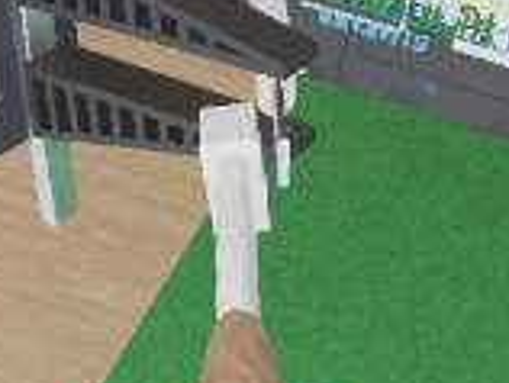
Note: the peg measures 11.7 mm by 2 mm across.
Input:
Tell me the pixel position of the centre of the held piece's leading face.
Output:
(234, 149)
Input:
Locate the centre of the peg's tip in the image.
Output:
(284, 163)
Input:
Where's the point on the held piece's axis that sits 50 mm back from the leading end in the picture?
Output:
(239, 311)
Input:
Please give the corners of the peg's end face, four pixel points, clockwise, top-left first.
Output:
(279, 139), (289, 138), (288, 186), (279, 186)
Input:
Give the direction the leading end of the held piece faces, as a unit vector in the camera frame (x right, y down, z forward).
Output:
[-0.05, -0.60, 0.80]
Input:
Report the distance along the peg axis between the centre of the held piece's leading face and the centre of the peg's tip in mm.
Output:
2.3 mm
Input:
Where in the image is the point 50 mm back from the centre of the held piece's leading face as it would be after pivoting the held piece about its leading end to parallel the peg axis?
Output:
(239, 321)
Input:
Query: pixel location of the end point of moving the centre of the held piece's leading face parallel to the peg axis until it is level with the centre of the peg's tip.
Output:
(234, 143)
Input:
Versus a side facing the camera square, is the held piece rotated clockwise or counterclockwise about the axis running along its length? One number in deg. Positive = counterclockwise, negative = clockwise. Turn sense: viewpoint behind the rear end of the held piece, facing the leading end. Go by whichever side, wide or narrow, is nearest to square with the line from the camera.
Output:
7
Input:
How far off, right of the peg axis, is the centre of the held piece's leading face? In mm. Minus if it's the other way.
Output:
-9.7
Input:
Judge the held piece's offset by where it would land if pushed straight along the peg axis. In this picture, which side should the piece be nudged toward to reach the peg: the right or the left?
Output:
It should be nudged toward the right.
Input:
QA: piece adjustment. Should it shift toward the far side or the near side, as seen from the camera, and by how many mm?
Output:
Far side, 5.4 mm
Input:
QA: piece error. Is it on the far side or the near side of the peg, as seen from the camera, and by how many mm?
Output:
Near side, 5.4 mm
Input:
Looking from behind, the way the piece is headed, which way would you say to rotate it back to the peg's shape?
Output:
Clockwise.
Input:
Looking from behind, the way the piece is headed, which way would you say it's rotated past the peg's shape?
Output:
Counterclockwise.
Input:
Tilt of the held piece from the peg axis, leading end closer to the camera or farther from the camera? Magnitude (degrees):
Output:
Farther, 2 deg
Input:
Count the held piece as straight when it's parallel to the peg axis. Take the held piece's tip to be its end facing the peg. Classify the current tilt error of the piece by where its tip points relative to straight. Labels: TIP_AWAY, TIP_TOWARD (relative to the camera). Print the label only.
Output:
TIP_AWAY
